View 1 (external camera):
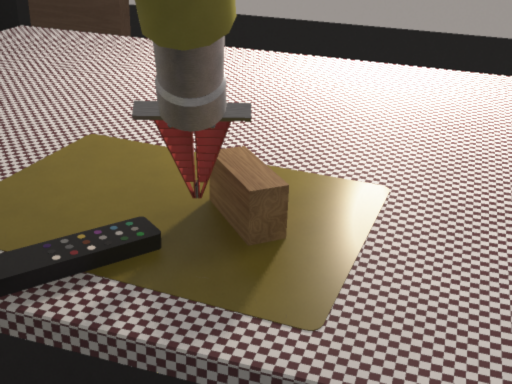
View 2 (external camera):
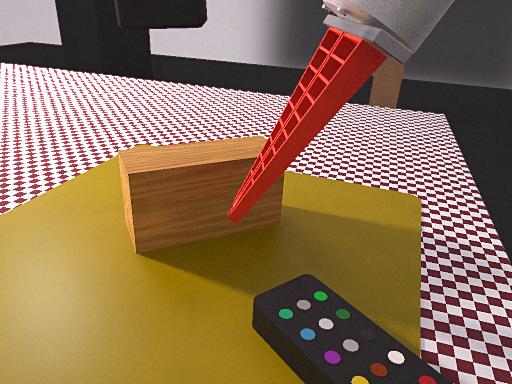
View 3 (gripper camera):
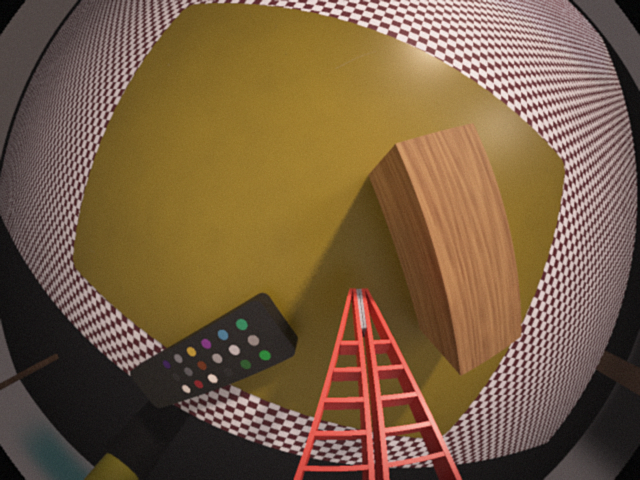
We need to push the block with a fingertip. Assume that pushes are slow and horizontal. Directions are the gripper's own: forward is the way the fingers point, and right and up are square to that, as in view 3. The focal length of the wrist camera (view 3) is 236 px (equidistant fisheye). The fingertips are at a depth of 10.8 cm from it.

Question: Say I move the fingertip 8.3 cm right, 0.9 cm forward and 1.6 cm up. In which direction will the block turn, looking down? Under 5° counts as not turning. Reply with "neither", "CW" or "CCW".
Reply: CCW
